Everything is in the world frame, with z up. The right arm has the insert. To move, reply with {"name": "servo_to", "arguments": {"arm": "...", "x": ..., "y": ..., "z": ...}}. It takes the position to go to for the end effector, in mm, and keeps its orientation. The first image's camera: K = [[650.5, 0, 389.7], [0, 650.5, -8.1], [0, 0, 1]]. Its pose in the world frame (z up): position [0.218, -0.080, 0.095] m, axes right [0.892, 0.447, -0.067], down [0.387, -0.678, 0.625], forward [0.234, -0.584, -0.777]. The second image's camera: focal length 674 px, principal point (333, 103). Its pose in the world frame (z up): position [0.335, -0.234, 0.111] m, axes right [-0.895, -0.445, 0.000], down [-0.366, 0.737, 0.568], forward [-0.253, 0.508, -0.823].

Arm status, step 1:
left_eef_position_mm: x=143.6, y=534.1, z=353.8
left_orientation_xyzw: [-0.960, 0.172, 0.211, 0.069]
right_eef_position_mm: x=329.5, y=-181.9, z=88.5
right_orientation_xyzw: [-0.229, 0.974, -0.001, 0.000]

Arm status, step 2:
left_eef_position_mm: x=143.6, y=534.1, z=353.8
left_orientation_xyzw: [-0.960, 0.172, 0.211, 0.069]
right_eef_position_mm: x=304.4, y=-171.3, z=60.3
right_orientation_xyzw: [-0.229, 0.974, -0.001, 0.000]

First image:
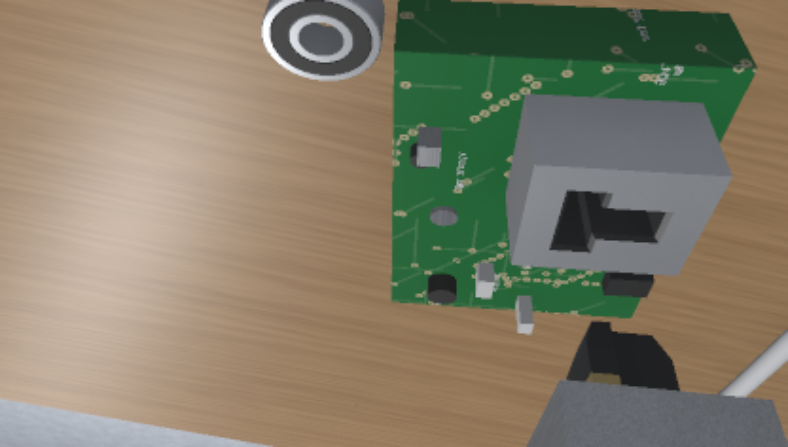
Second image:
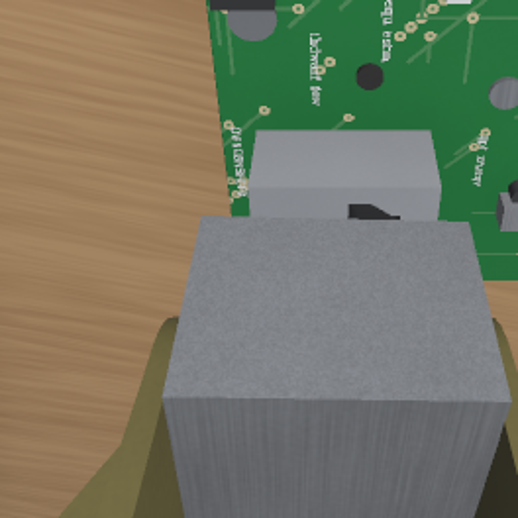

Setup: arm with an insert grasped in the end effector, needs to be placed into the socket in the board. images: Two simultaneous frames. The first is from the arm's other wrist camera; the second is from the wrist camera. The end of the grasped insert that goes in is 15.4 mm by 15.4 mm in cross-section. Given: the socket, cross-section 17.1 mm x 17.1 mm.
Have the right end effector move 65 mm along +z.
{"name": "servo_to", "arguments": {"arm": "right", "x": 304.4, "y": -171.3, "z": 125.3}}
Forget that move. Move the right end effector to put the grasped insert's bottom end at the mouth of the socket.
{"name": "servo_to", "arguments": {"arm": "right", "x": 294.8, "y": -156.9, "z": 48.9}}
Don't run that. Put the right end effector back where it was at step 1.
{"name": "servo_to", "arguments": {"arm": "right", "x": 329.5, "y": -181.9, "z": 88.5}}
